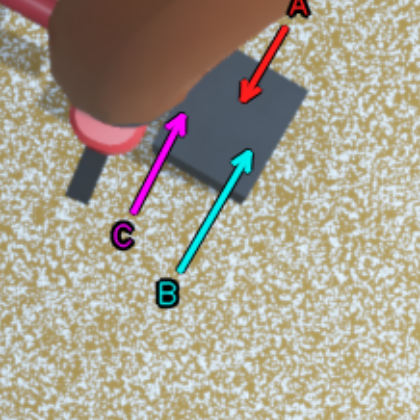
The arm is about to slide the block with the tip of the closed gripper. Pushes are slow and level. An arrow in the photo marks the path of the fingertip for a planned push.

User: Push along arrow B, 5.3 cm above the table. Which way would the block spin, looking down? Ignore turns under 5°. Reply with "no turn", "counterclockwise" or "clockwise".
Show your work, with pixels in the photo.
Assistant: The push goes from [180, 270] to [248, 153].
In the photo, it goes mostly up.
The center of mass is at [228, 123]. Projected to the push's height, it's at [230, 118].
The push's line passes right of the center of mass.
Pushing up, right of the center of mass, turns it counterclockwise.
Answer: counterclockwise
